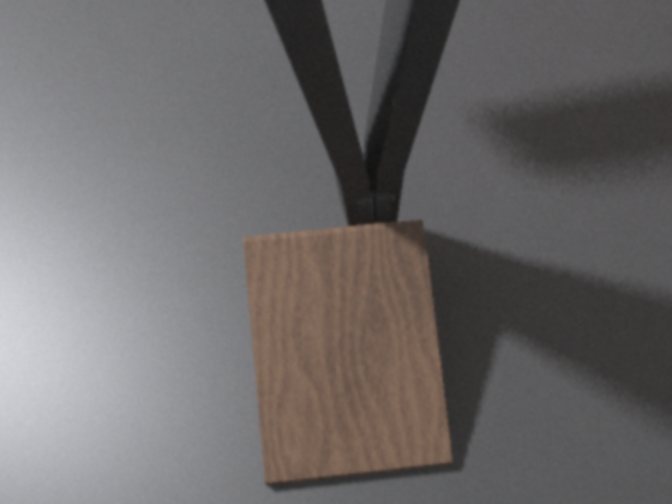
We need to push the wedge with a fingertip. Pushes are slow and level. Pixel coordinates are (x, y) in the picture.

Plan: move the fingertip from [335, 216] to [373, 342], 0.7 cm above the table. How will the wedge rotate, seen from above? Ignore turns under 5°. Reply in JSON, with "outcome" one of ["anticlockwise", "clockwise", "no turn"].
{"outcome": "clockwise"}
